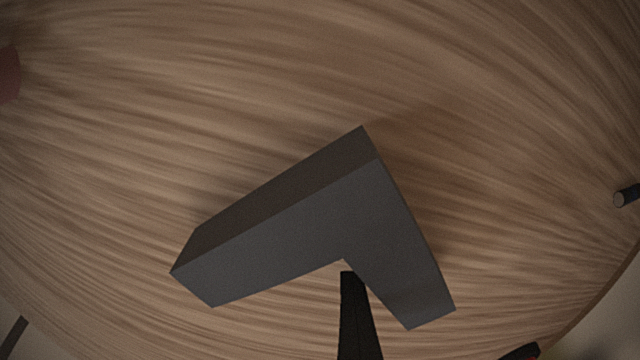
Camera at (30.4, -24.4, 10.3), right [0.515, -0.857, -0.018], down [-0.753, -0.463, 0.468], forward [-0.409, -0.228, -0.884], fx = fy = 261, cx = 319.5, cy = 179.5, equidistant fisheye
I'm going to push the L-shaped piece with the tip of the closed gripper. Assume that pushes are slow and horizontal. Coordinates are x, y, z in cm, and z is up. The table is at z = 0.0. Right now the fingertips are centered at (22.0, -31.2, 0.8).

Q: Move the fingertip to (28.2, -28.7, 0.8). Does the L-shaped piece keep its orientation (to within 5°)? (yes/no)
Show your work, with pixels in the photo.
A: The push goes from (350, 274) to (386, 160).
In the photo, it goes mostly up.
The center of mass is at (332, 245). Projected to the push's height, it's at (331, 232).
The push's line passes right of the center of mass.
Pushing up, right of the center of mass, turns it counterclockwise.
Answer: no
